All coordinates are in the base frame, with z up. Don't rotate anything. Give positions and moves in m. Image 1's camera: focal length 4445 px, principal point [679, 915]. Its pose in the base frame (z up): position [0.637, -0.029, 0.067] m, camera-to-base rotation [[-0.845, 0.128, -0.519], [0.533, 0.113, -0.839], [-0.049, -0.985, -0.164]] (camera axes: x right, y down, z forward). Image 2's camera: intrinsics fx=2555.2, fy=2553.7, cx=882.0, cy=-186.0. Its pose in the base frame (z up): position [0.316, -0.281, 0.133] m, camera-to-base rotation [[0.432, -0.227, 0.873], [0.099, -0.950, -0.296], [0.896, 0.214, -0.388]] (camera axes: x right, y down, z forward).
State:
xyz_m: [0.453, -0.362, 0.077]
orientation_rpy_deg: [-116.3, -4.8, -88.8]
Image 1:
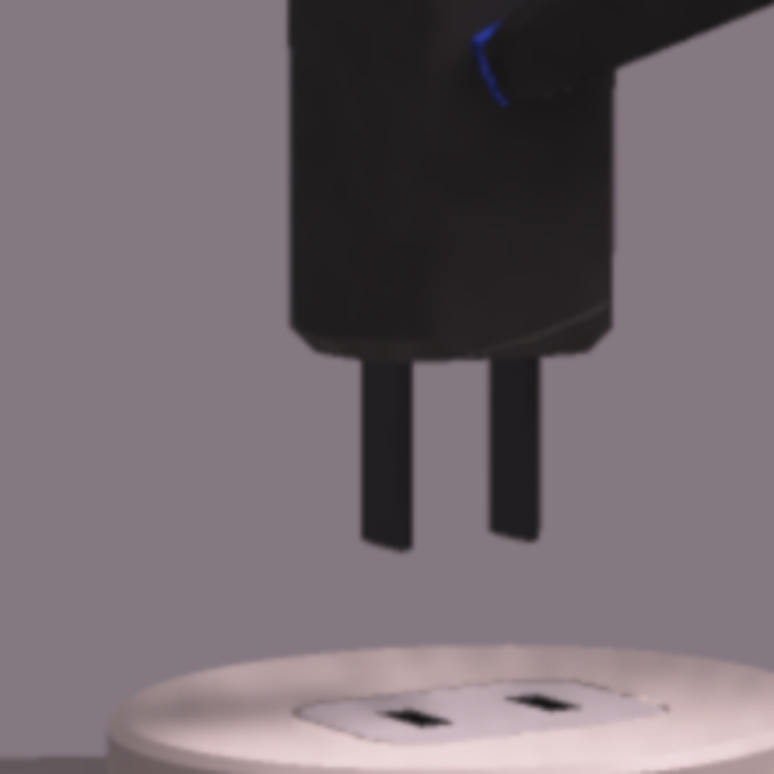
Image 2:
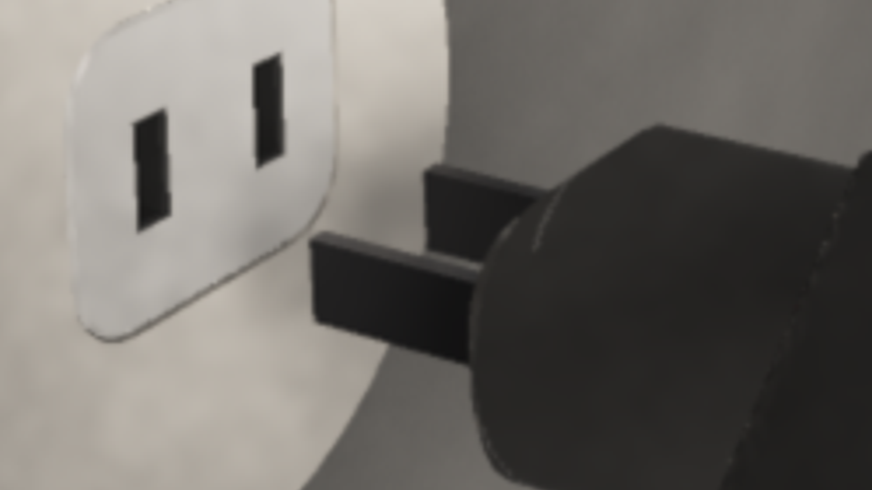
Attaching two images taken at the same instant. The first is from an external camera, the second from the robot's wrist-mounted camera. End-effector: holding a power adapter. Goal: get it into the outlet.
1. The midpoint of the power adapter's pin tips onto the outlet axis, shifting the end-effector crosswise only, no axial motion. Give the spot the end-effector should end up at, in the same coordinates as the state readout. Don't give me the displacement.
[0.453, -0.357, 0.077]
